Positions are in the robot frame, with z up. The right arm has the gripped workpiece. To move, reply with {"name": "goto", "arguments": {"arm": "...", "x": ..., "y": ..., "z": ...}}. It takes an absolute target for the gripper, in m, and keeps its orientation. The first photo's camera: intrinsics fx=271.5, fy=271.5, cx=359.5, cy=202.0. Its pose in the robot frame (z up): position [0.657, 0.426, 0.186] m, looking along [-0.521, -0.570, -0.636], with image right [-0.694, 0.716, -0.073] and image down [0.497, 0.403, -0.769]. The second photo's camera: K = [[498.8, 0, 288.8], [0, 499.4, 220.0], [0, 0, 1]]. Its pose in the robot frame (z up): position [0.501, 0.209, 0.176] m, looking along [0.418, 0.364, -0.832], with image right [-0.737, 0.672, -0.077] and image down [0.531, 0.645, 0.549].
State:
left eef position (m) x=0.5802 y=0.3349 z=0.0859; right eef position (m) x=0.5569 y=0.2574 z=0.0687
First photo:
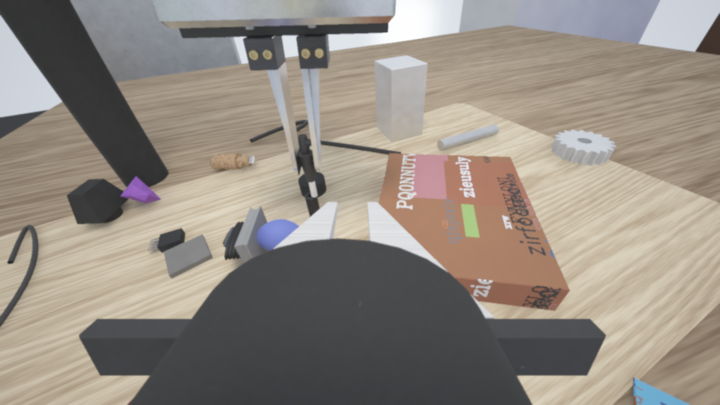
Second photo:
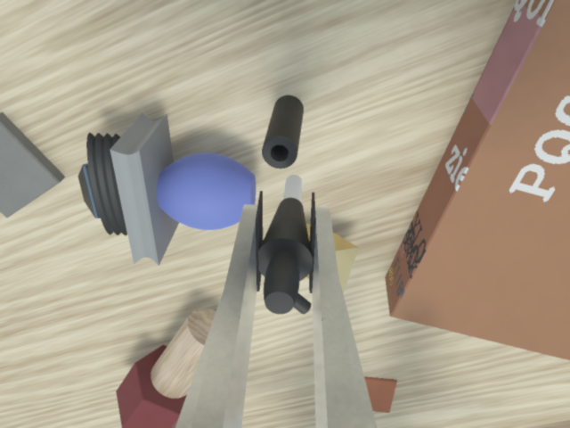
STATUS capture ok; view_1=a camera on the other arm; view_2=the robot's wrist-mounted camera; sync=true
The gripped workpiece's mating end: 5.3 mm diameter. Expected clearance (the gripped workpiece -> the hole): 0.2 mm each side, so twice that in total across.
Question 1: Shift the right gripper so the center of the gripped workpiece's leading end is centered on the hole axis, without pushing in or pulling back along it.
{"name": "goto", "arguments": {"arm": "right", "x": 0.5556, "y": 0.2487, "z": 0.0687}}
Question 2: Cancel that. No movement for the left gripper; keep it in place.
{"name": "goto", "arguments": {"arm": "left", "x": 0.5802, "y": 0.3349, "z": 0.0859}}
